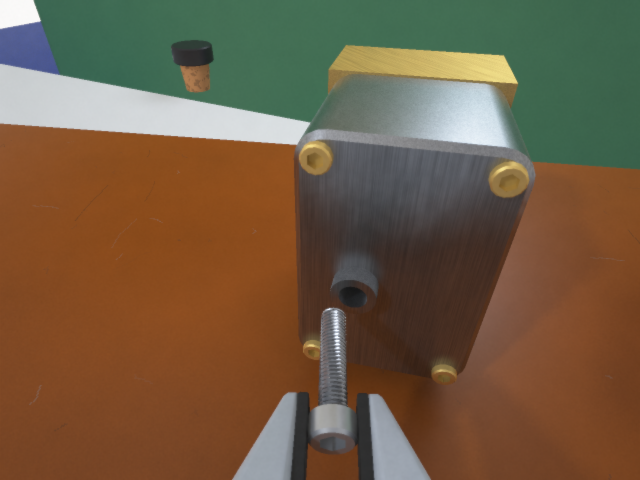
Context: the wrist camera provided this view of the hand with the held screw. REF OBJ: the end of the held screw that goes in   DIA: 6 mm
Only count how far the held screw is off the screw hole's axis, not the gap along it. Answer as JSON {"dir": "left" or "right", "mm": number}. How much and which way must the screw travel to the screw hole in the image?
{"dir": "right", "mm": 3}
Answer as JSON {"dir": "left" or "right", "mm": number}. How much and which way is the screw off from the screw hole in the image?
{"dir": "left", "mm": 3}
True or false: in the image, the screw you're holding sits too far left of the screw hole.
True
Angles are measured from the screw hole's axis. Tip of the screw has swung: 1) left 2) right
1
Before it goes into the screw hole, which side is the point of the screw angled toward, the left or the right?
It's angled toward the left.
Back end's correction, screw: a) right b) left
b
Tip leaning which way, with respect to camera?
Away from the camera.
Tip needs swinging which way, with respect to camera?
Toward the camera.
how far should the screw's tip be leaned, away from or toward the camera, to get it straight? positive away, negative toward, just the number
-2°
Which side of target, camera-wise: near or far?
Far.
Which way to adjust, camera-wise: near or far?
Near.
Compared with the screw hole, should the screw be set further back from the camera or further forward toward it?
Further forward
